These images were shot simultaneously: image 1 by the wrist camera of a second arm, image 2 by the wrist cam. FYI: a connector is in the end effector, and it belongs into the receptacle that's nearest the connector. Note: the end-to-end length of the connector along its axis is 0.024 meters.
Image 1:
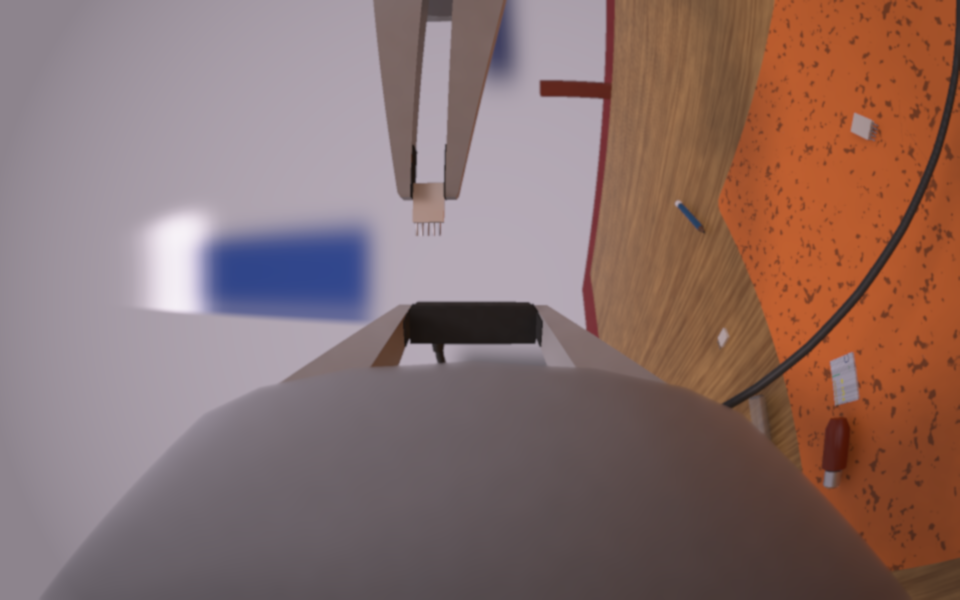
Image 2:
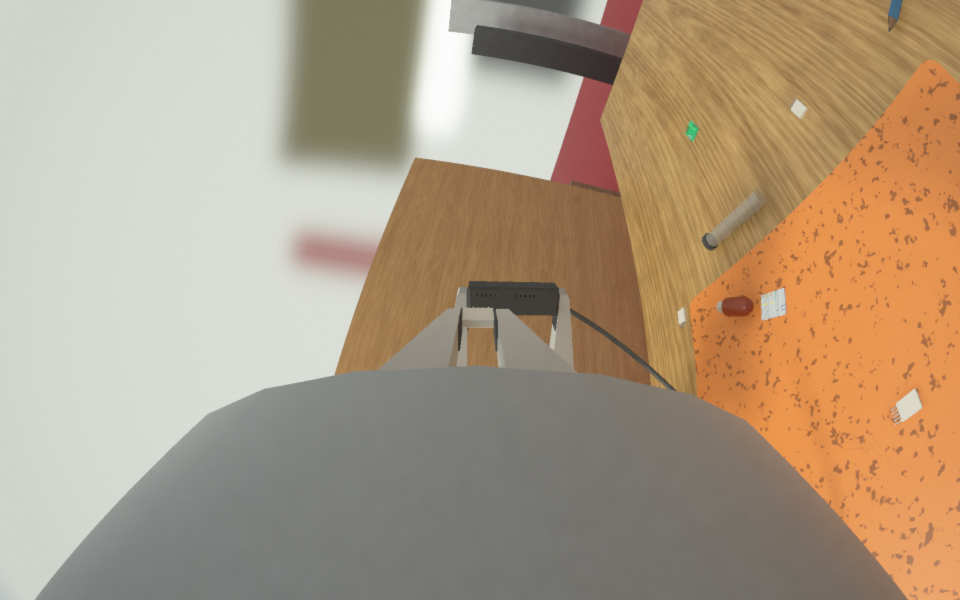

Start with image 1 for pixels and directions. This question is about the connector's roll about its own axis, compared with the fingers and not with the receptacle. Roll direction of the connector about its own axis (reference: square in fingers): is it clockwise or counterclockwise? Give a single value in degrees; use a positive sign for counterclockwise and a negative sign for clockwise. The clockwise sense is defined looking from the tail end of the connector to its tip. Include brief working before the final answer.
Across its tip, its midline runs from [415, 236] to [440, 236]
Square in the fingers, that would run from [415, 236] to [440, 236]
So it's rolled about 0°
Answer: 0

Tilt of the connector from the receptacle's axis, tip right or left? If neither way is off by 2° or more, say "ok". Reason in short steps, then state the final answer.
Tip at [428, 236]
20 mm back along its center line: [429, 191]
If it were straight, that would be at [428, 191]
The difference has a component of 0.5 px right
At about 2.25 px/mm, that's 0.5 / 2.25 = 0.2 mm
Its tail end leans asin(0.2 / 20) = 1° that way, so its tip points left
Answer: ok

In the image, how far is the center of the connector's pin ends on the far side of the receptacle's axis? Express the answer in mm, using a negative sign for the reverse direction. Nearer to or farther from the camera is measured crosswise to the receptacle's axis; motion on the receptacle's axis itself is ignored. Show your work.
Image 1: tip at [428, 236], receptacle at [437, 302]
Image 2: tip at [478, 307], receptacle at [486, 295]
Let g be the gap along the axis, d the offset away from image 1's camera, and s the offset to the right in image 1
s ≈ -4.1 mm
In image 1 it looks 29.2 mm out along the axis: 0.99 g + 0.11 d = 29.2
In image 2 it looks 5.8 mm out along the axis: 0.26 g - 0.96 d - 0.06 s = 5.8
Solving: g = 29.3 mm, d = 2.1 mm
Answer: 2.1

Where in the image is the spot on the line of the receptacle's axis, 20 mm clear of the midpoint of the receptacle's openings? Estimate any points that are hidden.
[437, 256]

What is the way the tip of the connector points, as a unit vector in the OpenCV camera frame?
[-0.02, 0.99, 0.10]

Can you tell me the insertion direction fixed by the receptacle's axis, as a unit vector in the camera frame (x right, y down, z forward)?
[0.00, 0.99, 0.10]

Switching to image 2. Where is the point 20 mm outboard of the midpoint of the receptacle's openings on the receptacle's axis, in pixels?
[486, 305]

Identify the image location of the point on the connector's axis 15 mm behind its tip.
[478, 317]

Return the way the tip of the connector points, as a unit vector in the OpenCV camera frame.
[0.00, -0.27, 0.96]

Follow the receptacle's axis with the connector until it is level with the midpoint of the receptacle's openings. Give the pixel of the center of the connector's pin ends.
[479, 292]

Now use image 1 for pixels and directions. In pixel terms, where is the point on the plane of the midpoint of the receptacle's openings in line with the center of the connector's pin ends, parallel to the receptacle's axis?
[428, 302]
